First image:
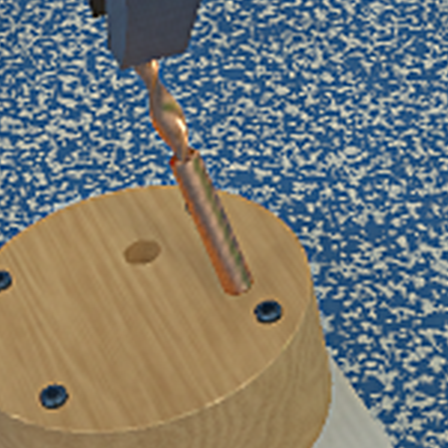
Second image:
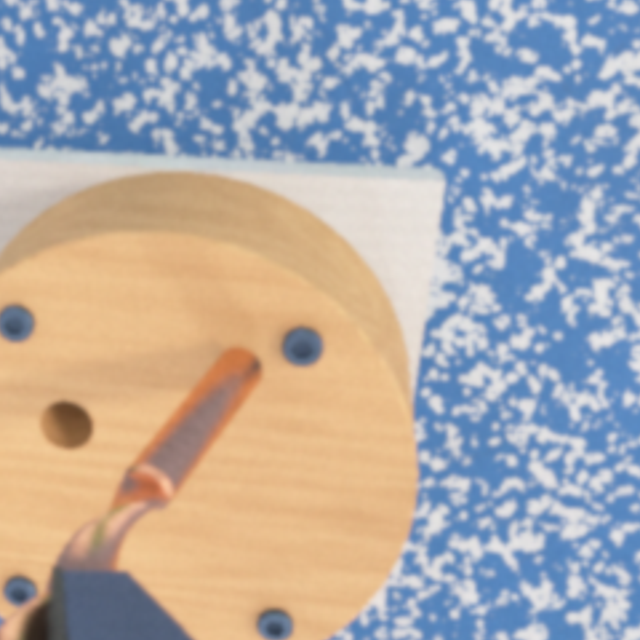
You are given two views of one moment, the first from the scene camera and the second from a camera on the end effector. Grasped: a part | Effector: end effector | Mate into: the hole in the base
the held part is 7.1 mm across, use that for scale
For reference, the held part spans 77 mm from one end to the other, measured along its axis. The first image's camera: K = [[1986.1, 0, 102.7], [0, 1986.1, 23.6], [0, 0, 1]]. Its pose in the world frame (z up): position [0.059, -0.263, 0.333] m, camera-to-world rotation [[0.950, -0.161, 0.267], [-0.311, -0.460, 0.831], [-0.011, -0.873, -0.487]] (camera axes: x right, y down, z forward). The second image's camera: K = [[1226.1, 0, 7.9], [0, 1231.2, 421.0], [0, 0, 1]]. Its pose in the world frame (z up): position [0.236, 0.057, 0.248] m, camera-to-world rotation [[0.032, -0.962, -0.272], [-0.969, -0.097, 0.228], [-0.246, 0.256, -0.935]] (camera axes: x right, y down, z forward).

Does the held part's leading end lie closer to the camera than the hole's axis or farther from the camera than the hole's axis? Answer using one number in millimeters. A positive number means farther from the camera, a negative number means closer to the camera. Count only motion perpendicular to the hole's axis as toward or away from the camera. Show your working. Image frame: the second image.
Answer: The second image: leading end at (242,366), hole at (66,425)
The first image: leading end at (239,288), hole at (142,252)
Let g be the gap along the axis, d the offset away from the second image's camera, and s the offset to the right in the second image
s ≈ 22.6 mm
In the second image it looks -18.8 mm out along the axis: 0.5 g + 0.86 d - 0.1 s = -18.8
In the first image it looks -13.0 mm out along the axis: 0.78 g + 0.05 d - 0.62 s = -13.0
Solving: g = 2.6 mm, d = -20.8 mm
Final answer: -20.8
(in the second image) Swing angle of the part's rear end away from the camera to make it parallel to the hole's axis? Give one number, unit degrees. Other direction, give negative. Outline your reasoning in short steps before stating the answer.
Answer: Leading end at (242,366)
50 mm back along its center line: (91,560)
If it were straight, that would be at (205,547)
The difference has a component of 59.9 px farther from the camera
At about 7.15 px/mm, that's 59.9 / 7.15 = 8.4 mm
Its rear end leans asin(8.4 / 50) = 10° that way, so its leading end points closer to the camera
Final answer: -10
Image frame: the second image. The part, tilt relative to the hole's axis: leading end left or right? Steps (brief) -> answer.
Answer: Leading end at (242,366)
50 mm back along its center line: (91,560)
If it were straight, that would be at (205,547)
The difference has a component of 102.2 px left
At about 8.66 px/mm, that's 102.2 / 8.66 = 11.8 mm
Its rear end leans asin(11.8 / 50) = 14° that way, so its leading end points right
Final answer: Right
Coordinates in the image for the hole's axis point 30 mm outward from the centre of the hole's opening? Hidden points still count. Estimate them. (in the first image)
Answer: (116,150)
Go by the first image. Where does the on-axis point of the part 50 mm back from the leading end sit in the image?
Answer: (156,92)
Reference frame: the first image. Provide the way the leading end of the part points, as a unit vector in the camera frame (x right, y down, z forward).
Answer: [0.38, 0.88, 0.30]
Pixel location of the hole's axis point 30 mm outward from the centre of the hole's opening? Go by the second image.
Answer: (22,522)
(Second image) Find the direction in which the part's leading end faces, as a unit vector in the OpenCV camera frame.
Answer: [0.50, -0.49, 0.71]
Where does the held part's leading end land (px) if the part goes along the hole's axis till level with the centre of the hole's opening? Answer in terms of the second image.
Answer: (243,358)
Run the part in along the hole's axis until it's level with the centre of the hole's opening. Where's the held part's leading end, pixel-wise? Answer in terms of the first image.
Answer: (241,297)
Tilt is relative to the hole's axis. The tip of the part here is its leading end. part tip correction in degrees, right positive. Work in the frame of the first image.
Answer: -9
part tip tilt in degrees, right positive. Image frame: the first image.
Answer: 9
